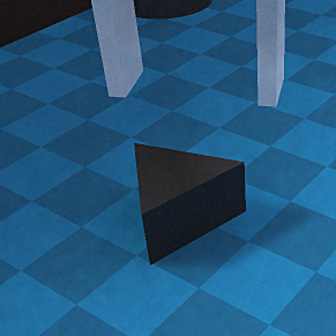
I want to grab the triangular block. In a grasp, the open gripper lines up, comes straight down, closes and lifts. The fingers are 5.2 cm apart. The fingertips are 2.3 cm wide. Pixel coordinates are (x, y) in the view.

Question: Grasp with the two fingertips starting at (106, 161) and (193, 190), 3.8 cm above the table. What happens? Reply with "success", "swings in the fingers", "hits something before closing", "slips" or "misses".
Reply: misses
